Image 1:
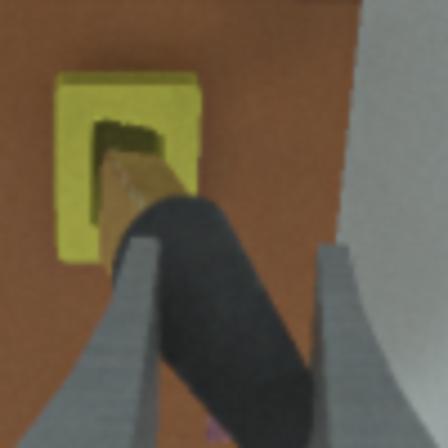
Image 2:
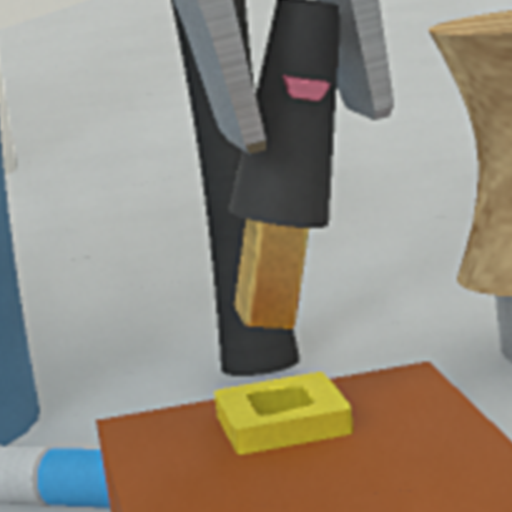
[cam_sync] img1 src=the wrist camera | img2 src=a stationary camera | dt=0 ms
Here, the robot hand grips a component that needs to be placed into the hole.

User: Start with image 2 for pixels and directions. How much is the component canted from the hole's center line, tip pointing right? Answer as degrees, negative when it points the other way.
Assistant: -16
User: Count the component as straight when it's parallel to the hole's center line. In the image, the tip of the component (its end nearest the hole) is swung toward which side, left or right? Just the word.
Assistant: left
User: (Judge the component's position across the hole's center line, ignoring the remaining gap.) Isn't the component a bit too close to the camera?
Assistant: No
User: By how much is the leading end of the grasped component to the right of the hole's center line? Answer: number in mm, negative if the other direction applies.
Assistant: -0.4
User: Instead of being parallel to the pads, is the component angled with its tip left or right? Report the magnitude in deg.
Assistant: Left, 22°
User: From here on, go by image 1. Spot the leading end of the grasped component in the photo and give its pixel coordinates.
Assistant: (130, 201)
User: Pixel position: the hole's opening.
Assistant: (127, 176)
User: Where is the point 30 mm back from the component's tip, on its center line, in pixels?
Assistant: (254, 382)
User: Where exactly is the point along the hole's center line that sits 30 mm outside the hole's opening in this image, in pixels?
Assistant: (145, 349)
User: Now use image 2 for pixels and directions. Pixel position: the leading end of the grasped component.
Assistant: (265, 318)
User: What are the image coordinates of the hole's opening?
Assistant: (280, 399)
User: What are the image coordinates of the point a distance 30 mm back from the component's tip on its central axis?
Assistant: (302, 50)
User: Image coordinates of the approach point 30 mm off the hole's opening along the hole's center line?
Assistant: (243, 133)
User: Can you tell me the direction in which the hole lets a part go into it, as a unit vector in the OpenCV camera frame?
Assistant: [0.10, 0.96, 0.25]
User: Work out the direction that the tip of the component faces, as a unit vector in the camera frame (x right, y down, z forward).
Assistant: [-0.16, 0.97, 0.18]
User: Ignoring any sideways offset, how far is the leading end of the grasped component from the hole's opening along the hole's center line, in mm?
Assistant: 8.9 mm
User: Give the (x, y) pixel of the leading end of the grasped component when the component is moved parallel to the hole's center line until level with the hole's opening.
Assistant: (275, 394)
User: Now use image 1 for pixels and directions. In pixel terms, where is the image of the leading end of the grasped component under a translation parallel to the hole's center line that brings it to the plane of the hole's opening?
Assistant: (125, 155)
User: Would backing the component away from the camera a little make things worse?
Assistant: No
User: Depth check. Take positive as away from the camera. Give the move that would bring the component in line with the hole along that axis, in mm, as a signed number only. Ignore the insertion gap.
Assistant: +2.0
